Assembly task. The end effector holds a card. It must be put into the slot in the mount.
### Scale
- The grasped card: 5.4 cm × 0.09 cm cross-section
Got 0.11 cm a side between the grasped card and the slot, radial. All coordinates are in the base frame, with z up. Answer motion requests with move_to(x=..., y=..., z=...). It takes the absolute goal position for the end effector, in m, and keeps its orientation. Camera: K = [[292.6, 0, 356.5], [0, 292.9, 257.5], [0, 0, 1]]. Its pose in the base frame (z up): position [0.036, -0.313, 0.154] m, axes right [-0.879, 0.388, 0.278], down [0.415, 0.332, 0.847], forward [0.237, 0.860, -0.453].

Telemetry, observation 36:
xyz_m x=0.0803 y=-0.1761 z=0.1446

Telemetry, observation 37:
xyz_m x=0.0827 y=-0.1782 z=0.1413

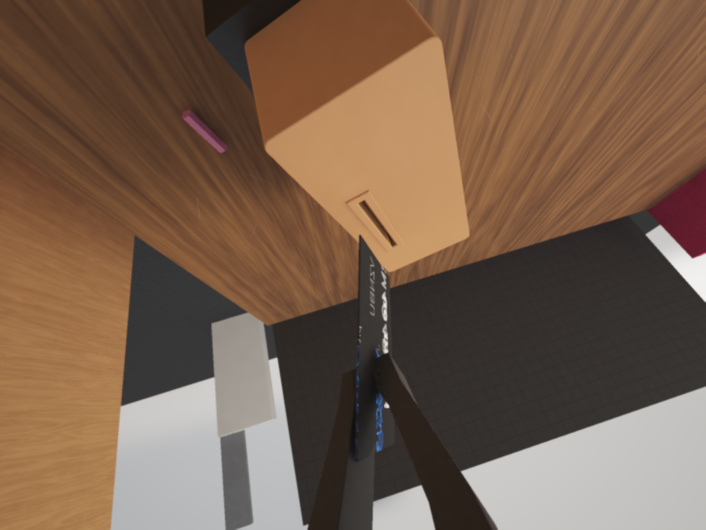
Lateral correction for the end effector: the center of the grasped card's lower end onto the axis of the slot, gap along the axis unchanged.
move_to(x=0.0747, y=-0.1780, z=0.1413)
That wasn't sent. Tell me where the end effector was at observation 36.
x=0.0803 y=-0.1761 z=0.1446
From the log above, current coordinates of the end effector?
x=0.0827 y=-0.1782 z=0.1413
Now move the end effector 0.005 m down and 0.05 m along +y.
move_to(x=0.0827, y=-0.1282, z=0.1363)
